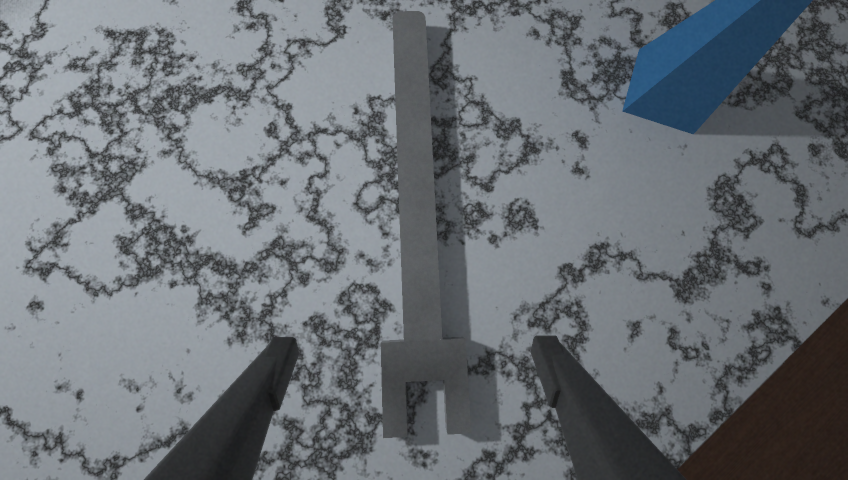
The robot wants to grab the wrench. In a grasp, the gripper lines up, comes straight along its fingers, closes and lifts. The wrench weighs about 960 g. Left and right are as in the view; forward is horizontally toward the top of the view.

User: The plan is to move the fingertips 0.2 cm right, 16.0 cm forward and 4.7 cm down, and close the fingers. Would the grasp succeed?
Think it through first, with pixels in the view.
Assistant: Open fingertips: (346, 23) and (492, 24)
Their height above the table: 8.7 cm
Way in: clear.
Between the pads: nothing. They close 9.2 cm short of it.
Answer: No
